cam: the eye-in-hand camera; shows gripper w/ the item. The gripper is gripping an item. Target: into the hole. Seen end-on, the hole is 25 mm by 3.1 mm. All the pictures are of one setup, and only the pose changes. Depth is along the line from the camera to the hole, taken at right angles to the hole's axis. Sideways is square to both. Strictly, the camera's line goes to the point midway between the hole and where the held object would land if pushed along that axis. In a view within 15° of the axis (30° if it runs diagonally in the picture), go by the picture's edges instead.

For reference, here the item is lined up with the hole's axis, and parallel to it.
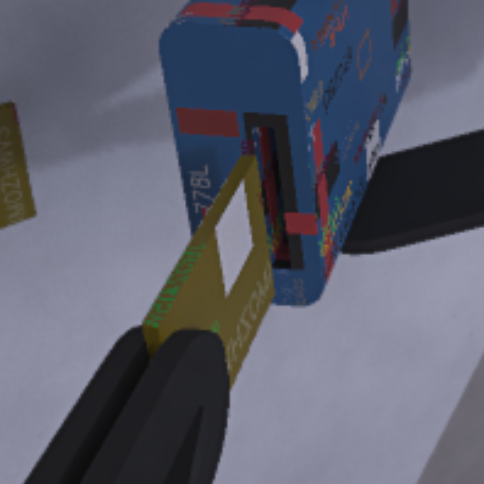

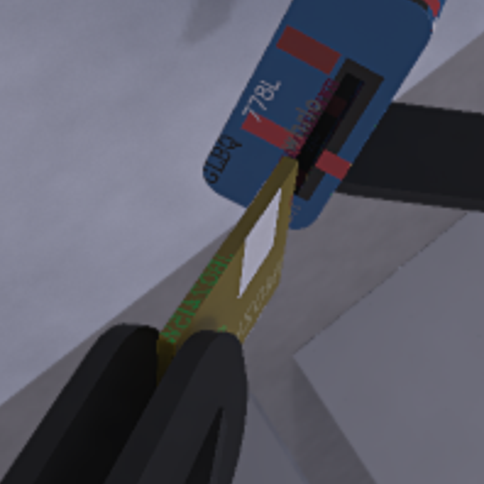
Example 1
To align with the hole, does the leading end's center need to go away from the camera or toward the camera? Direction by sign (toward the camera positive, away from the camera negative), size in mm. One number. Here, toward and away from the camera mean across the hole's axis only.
2.5
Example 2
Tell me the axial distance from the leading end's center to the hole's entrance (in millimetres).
16.9 mm

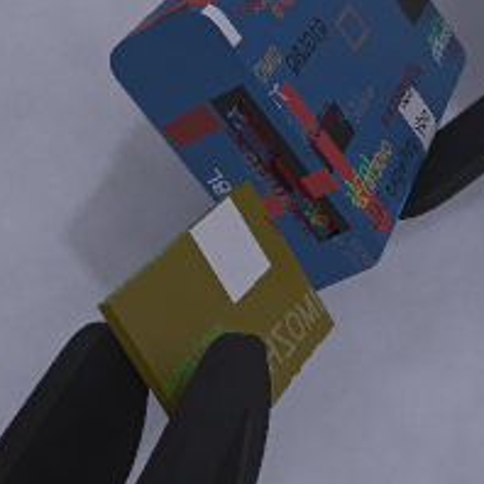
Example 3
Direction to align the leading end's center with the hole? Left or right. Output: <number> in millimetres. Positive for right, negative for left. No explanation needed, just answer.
-6.3
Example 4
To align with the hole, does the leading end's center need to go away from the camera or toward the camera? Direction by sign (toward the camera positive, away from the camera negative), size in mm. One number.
3.2
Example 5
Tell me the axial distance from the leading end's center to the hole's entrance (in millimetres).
11.0 mm

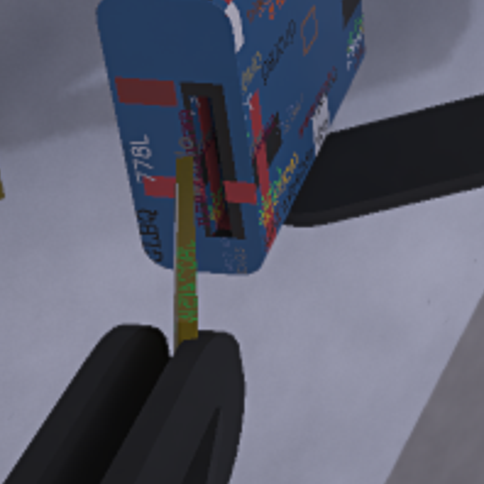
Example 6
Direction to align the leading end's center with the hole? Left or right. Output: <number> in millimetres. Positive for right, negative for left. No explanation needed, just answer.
-0.9
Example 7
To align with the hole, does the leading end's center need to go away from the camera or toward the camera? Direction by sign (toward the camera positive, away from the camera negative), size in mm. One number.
1.7
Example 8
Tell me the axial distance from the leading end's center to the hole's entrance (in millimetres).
11.4 mm

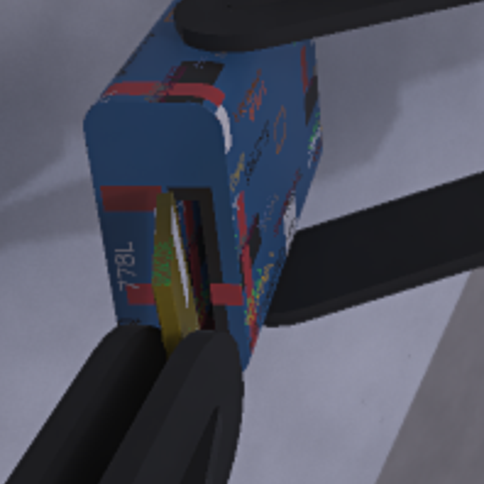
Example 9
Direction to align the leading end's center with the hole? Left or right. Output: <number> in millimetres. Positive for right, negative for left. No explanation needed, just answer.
2.2
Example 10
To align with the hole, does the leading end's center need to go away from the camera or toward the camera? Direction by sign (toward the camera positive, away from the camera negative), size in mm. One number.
-3.9
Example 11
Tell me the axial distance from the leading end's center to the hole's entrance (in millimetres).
5.9 mm
